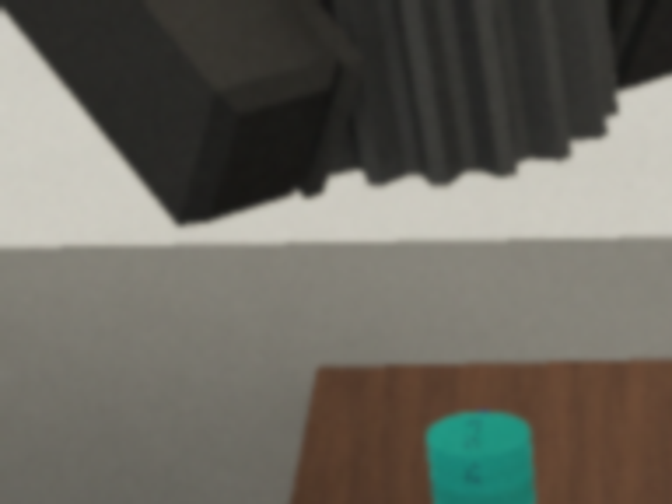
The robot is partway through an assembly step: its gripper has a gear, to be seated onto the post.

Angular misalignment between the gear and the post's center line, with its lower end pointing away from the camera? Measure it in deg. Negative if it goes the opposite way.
0

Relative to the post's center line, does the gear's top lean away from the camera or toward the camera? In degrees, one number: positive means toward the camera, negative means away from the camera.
0

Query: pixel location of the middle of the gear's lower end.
(451, 123)

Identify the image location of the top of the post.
(478, 433)

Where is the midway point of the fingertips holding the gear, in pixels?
(483, 90)

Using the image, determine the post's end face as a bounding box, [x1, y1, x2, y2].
[427, 412, 529, 456]

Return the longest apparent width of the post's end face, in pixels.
103

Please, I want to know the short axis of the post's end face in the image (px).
44

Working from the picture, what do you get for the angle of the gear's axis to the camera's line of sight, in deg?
70

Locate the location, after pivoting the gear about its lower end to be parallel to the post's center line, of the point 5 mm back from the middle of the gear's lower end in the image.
(445, 56)

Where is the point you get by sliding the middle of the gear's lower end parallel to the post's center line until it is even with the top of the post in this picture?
(479, 434)
